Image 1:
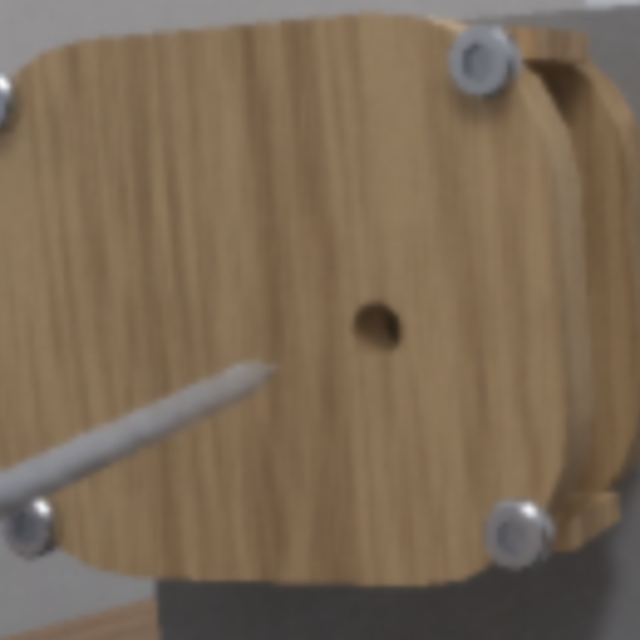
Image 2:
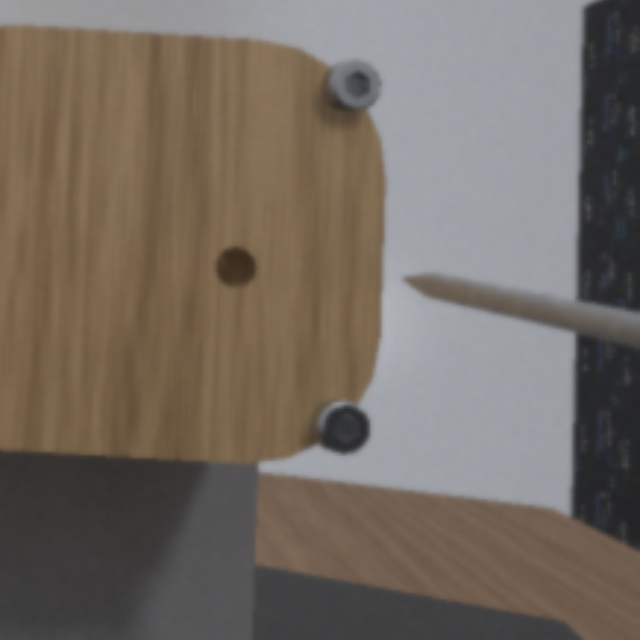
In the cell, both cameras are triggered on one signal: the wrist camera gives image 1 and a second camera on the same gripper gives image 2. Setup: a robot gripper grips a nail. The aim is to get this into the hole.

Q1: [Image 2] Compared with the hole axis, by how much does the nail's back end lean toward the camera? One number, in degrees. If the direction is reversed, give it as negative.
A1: 1
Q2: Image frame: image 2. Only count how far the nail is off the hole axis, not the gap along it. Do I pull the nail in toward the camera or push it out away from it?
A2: Pull it in toward the camera, 3.9 mm.
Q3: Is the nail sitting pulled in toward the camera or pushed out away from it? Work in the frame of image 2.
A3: Pushed out away from the camera, 3.9 mm.
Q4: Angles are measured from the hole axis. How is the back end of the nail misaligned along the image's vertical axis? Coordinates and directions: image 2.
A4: Tilted down
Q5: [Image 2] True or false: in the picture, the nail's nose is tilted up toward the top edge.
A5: True
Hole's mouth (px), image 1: (377, 330)
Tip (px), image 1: (276, 365)
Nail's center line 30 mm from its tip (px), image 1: (18, 487)
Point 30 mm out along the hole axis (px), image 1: (185, 376)
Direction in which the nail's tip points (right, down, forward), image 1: [0.31, -0.23, 0.92]
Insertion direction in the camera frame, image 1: [0.31, -0.11, 0.94]
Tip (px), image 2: (403, 278)
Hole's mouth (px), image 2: (235, 267)
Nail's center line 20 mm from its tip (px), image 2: (579, 317)
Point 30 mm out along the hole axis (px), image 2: (416, 277)
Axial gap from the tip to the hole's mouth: 23.3 mm
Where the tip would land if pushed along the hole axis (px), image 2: (265, 270)
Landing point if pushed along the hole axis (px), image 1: (413, 331)
